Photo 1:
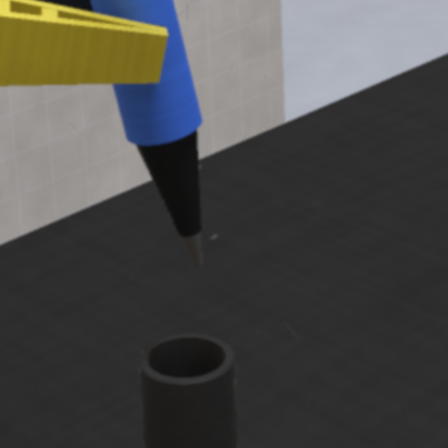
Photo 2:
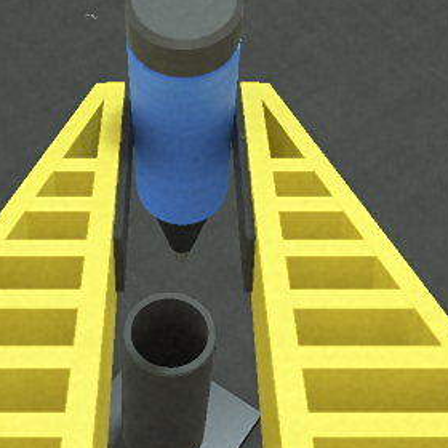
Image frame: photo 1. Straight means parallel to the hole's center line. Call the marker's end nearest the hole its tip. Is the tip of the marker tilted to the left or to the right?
The tip is tilted to the right.
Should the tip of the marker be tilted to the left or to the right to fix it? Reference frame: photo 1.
The tip should be tilted to the left.
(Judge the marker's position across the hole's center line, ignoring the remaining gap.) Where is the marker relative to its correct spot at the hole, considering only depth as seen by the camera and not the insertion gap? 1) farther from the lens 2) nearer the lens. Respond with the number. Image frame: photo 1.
2
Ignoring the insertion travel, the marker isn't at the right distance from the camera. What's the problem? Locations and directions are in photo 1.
It's too close to the camera.
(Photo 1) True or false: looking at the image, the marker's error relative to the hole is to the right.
True
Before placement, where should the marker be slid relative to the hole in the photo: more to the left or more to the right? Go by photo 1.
It should be slid more to the left.
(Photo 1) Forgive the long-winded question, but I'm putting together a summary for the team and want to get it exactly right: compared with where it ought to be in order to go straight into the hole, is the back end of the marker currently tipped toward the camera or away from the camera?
Away
